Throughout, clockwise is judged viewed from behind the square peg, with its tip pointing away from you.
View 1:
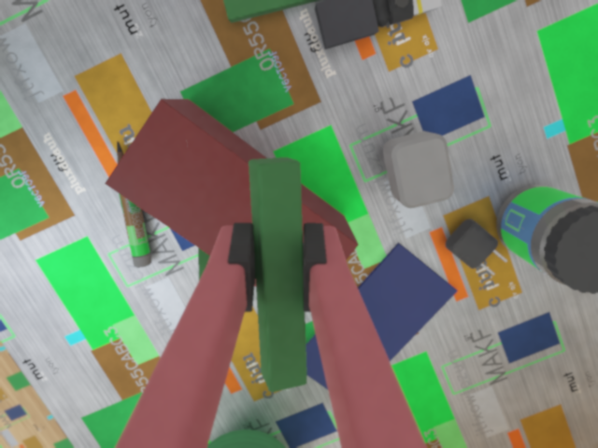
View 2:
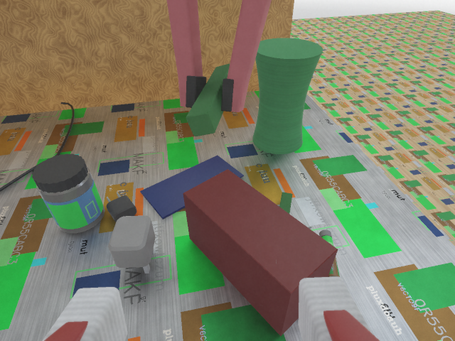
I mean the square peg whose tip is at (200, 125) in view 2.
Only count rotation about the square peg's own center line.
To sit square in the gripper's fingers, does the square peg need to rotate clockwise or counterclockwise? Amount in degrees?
17° counterclockwise
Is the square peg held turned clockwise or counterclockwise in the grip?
Clockwise
